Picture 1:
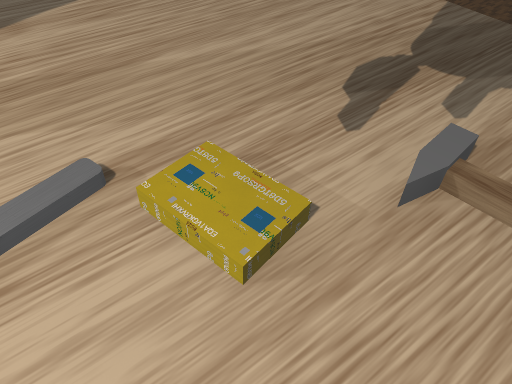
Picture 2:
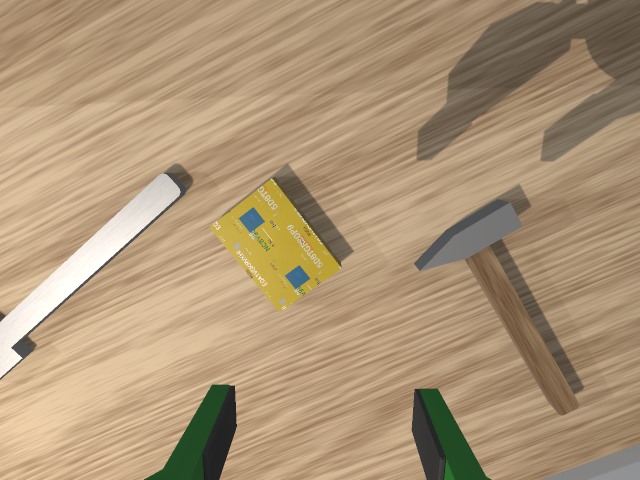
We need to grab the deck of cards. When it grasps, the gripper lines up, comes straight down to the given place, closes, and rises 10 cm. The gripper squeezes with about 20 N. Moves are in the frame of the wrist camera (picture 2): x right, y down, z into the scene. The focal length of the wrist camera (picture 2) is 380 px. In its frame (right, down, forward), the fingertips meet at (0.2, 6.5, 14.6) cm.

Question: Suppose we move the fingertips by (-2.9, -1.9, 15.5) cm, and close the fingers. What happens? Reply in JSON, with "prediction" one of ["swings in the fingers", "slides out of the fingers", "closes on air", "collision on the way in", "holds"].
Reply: {"prediction": "slides out of the fingers"}
